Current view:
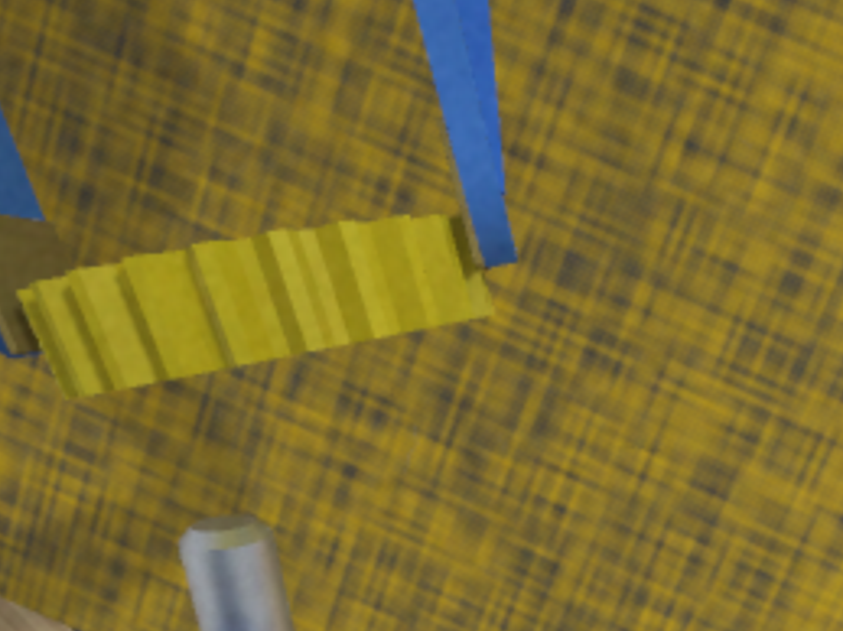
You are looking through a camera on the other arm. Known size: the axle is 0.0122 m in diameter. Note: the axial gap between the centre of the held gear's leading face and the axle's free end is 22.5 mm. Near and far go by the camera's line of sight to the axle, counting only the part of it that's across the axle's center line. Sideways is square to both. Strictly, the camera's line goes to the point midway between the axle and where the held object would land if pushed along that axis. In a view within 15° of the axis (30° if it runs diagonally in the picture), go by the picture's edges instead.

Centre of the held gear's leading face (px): x=294, y=354
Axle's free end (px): x=223, y=523
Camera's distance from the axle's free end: 14.8 cm
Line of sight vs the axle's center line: 75.4 degrees
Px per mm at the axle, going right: 8.0
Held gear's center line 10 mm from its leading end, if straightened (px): x=278, y=271
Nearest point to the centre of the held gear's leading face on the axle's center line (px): x=183, y=355
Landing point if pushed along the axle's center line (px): x=325, y=519
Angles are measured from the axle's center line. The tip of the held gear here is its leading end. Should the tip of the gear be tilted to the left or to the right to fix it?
The tip should be tilted to the left.
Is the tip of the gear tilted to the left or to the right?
The tip is tilted to the right.
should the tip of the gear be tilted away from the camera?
yes
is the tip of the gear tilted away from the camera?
no
